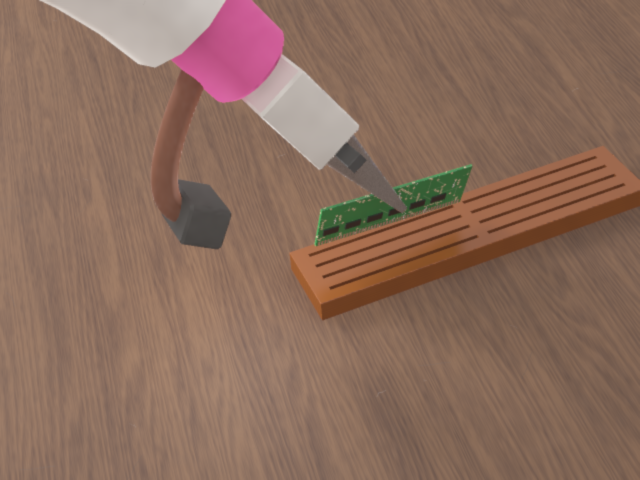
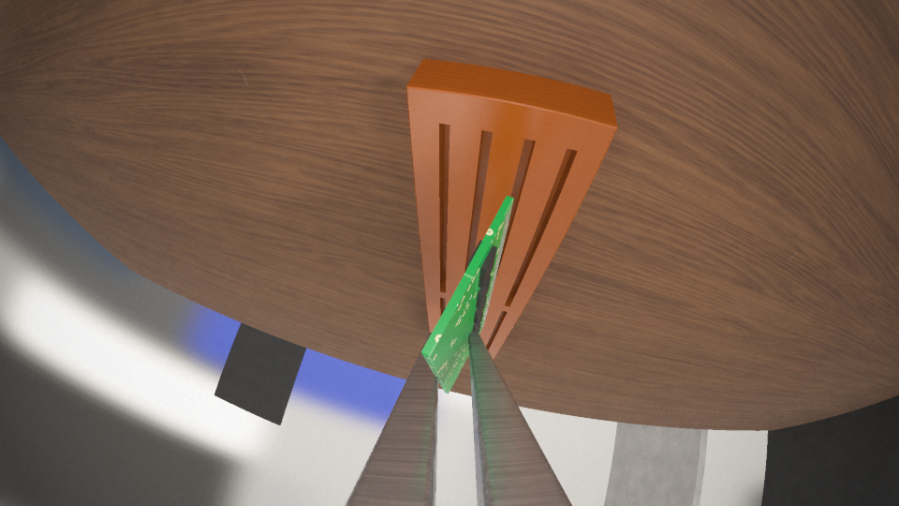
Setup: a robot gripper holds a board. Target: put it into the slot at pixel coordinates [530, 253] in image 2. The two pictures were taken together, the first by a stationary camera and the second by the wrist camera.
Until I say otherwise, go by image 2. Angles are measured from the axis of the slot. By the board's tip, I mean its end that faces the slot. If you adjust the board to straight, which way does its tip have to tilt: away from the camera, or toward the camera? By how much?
Away from the camera, 3 degrees
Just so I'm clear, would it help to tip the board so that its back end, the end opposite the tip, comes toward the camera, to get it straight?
Yes
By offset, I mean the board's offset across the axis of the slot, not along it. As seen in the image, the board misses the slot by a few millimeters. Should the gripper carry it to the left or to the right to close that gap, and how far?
To the right, 11.0 mm
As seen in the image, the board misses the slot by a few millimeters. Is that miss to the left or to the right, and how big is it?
To the left, 11.0 mm
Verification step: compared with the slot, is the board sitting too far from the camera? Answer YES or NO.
NO
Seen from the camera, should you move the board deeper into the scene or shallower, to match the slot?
Deeper
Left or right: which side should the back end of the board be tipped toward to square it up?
Right
